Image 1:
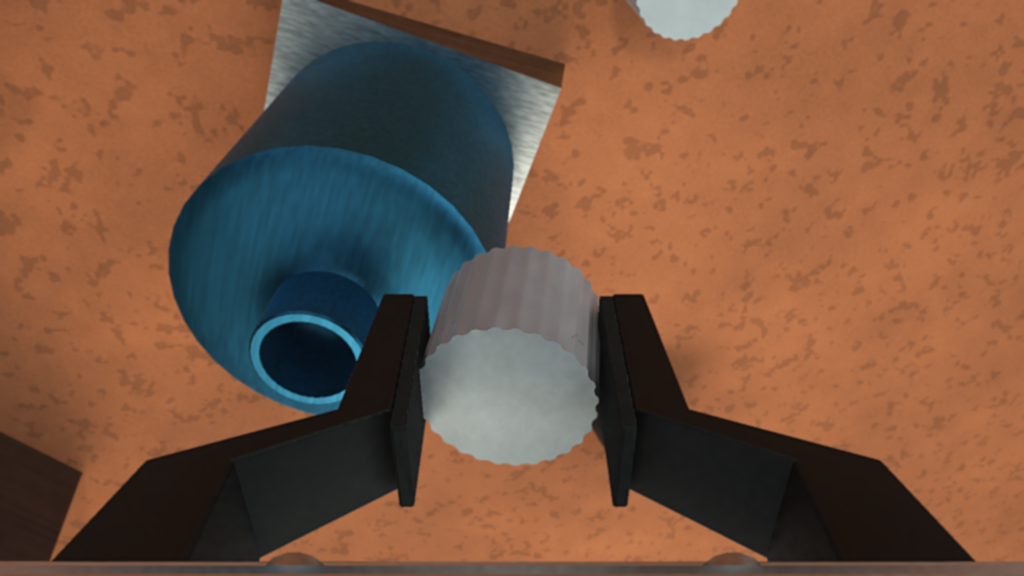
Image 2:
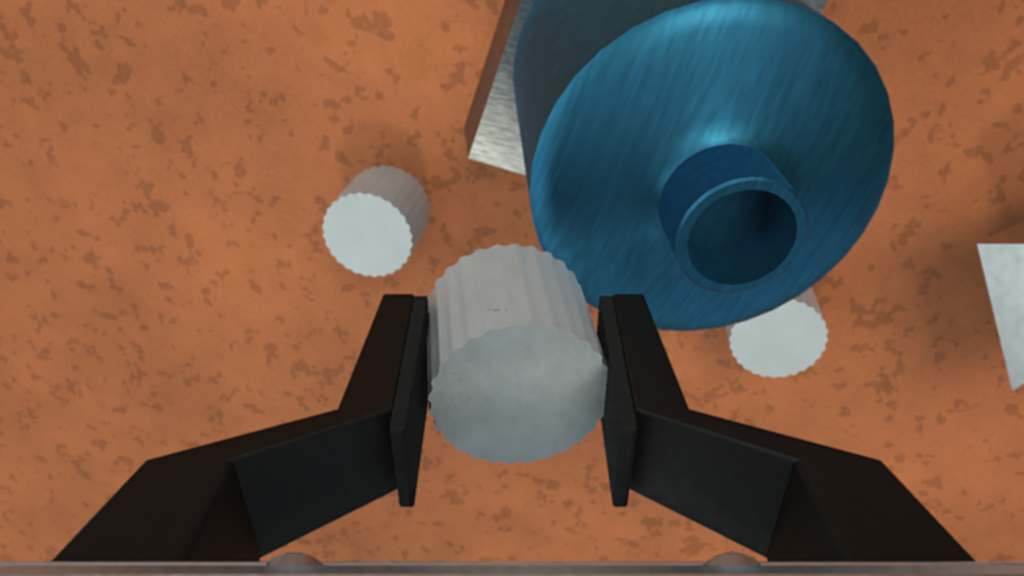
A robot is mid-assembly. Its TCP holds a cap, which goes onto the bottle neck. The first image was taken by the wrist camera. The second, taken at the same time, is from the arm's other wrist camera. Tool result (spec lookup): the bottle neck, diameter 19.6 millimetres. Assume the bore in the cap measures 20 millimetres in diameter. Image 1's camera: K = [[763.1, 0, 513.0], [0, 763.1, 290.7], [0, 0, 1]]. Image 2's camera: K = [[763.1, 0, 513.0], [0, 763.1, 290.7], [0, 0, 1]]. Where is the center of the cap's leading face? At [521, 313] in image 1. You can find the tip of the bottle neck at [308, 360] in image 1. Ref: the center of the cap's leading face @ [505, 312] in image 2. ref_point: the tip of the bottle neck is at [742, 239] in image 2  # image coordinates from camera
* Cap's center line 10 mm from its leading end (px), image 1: [514, 355]
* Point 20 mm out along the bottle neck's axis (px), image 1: [269, 450]
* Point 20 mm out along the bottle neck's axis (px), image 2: [789, 319]
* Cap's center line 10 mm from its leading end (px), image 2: [512, 353]
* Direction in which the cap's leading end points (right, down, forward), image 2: [-0.11, -0.55, 0.83]
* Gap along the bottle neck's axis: 0.9 mm
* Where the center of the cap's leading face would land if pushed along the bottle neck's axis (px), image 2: [505, 309]
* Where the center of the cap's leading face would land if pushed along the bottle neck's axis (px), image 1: [521, 310]
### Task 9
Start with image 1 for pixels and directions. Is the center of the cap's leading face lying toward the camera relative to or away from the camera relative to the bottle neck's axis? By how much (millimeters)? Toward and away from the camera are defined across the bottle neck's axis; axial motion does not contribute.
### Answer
Toward, 20.3 mm
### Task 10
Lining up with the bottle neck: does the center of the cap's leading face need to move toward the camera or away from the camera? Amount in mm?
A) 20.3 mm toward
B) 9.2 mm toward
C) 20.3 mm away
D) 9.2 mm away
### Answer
C
